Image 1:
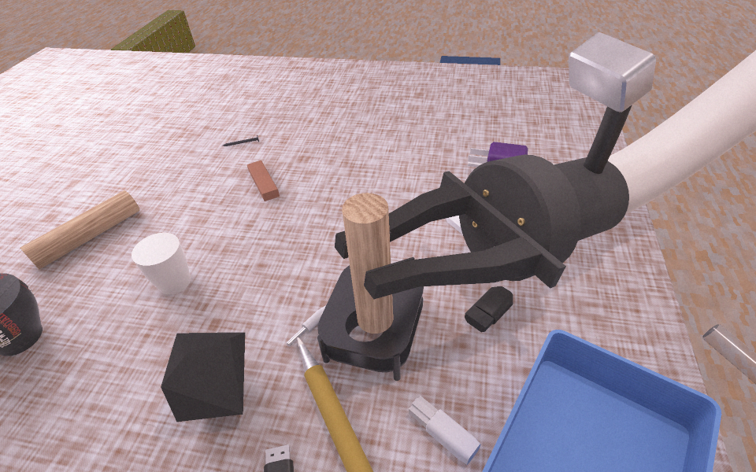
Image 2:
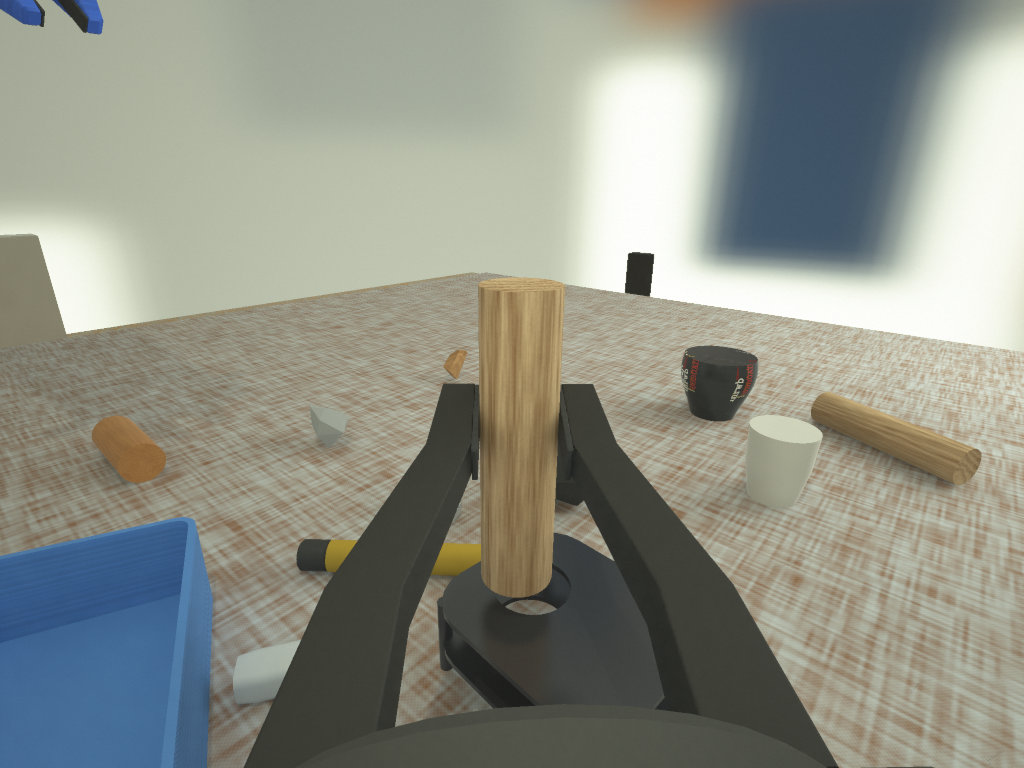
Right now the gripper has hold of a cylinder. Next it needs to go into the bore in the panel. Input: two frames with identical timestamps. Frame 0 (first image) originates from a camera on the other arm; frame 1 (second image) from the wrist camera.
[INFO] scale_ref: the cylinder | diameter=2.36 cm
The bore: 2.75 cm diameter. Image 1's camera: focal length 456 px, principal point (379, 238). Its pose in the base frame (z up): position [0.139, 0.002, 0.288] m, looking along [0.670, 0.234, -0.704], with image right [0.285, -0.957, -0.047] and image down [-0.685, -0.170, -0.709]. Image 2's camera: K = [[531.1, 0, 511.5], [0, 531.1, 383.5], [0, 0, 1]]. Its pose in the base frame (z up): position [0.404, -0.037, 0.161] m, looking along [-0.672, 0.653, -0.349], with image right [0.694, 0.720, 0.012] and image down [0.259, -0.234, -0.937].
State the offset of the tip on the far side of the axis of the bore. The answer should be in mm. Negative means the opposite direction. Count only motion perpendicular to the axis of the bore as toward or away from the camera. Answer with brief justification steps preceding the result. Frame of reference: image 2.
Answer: Image 2: tip at (516, 572), bore at (531, 585)
Image 1: tip at (375, 318), bore at (365, 324)
Let g be the gap along the axis, d the offset away from image 2's camera, and s the offset to the right in image 2
s ≈ -5.3 mm
In image 2 it looks 3.9 mm out along the axis: 0.75 g + 0.66 d + 0.01 s = 3.9
In image 1 it looks 6.7 mm across the axis (right is positive): -0.94 d - 0.35 s = 6.7
Solving: g = 9.8 mm, d = -5.2 mm
Final answer: -5.2

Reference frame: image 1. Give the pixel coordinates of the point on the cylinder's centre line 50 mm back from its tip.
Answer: (370, 267)

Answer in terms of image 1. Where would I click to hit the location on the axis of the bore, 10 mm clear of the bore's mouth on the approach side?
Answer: (364, 315)

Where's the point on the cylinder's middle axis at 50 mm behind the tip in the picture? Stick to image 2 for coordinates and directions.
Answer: (518, 437)

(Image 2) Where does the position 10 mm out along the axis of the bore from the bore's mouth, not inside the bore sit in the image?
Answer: (532, 561)

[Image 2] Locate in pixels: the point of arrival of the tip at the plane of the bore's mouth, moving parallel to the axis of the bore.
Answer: (515, 595)

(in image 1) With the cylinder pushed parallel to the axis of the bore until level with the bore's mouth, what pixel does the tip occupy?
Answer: (376, 326)

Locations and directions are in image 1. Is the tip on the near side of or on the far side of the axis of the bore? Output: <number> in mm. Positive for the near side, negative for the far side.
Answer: 3.1

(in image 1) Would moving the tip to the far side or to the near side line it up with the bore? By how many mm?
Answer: Far side, 3.1 mm
